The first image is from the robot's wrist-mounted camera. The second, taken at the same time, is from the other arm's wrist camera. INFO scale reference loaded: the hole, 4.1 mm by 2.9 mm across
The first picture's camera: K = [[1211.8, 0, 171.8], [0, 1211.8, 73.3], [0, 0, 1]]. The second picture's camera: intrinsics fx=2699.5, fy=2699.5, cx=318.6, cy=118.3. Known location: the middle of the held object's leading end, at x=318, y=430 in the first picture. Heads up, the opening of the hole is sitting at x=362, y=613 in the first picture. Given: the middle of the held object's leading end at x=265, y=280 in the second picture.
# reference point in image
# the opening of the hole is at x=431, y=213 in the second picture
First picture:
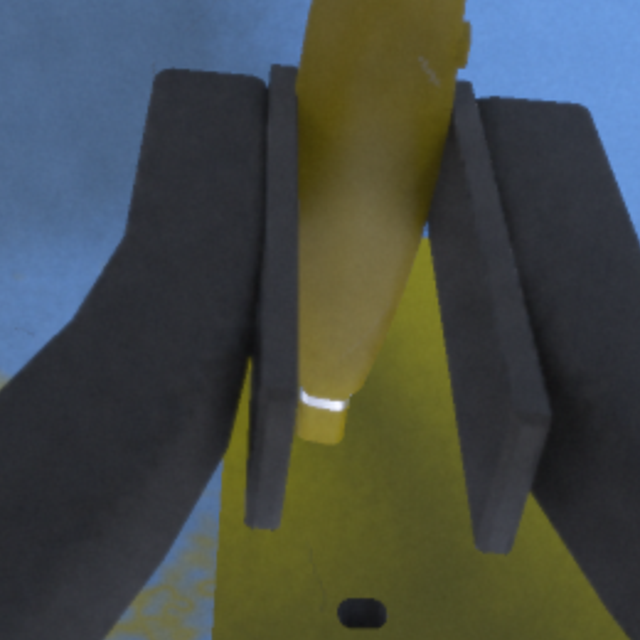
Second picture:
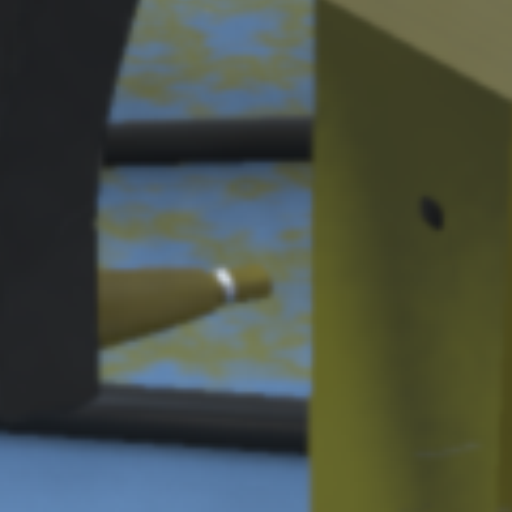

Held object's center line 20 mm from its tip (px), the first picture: x=352, y=222
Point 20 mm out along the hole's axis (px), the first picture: x=359, y=444
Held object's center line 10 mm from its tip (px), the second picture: x=162, y=298
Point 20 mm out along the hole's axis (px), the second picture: x=251, y=257
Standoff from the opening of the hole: 20 mm
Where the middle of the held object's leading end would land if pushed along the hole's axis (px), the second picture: x=448, y=234
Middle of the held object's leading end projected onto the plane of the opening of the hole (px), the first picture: x=325, y=600
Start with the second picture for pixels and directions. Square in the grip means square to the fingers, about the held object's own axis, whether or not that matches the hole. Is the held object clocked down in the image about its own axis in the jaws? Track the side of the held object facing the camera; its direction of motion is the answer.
Yes
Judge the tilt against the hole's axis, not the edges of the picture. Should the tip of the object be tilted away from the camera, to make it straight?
Yes
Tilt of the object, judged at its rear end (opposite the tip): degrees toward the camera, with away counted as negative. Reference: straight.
-7°
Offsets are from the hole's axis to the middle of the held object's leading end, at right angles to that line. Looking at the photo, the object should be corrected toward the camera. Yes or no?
No
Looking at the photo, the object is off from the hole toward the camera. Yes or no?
Yes
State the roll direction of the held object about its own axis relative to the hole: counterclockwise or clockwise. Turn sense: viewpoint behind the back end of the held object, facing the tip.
Clockwise
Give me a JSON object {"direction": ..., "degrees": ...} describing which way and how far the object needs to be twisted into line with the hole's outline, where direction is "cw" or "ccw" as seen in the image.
{"direction": "ccw", "degrees": 7}
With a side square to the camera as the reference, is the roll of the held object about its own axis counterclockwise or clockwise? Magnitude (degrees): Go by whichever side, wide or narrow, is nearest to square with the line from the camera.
Unclear from this view: probably between 51° clockwise and 1° clockwise. I'd look again from closer, or from another side.
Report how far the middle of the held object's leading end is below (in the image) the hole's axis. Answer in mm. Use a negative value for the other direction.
2
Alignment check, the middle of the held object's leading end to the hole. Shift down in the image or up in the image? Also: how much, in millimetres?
2 mm up
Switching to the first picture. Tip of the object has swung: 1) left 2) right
1
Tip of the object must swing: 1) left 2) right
2
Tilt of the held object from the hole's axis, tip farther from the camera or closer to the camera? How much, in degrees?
0°
